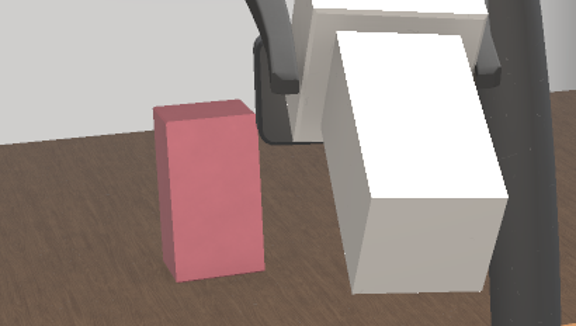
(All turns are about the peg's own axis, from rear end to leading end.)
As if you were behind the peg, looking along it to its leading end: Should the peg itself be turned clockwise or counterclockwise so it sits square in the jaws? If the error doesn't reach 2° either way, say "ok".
Clockwise
